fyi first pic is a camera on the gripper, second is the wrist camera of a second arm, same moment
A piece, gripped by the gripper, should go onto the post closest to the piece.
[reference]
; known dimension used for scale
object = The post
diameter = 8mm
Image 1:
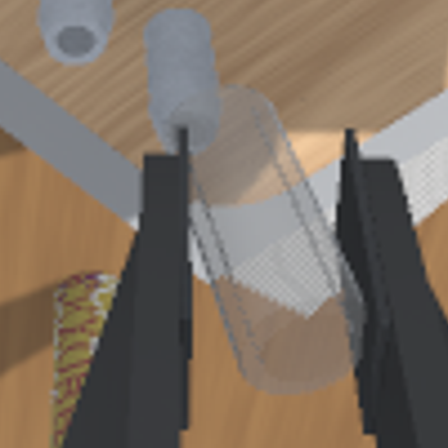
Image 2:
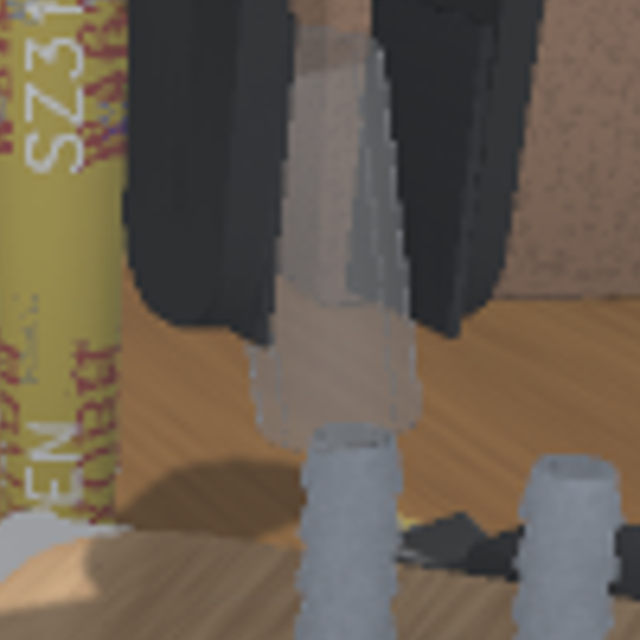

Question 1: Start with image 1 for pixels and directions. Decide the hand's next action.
Tilt the piece's rear end 10° left, pivoting on its leading end. Move the piece 3.3 mm left and 2.3 mm to the far side. Then slide it straight on.
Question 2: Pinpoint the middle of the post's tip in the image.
[187, 133]
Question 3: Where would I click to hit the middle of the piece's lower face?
[218, 128]
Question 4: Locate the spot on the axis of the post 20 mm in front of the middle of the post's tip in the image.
[203, 283]
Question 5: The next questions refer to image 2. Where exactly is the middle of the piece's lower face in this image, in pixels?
[340, 421]
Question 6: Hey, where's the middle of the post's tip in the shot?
[354, 434]
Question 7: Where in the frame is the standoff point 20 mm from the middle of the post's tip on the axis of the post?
[366, 173]
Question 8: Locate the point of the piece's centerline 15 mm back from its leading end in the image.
[316, 228]
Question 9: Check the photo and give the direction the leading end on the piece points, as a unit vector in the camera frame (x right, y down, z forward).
[0.04, 0.87, 0.50]
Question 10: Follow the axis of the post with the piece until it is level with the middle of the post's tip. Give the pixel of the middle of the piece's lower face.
[338, 449]
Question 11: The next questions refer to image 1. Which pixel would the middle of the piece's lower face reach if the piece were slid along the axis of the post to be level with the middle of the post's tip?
[216, 114]
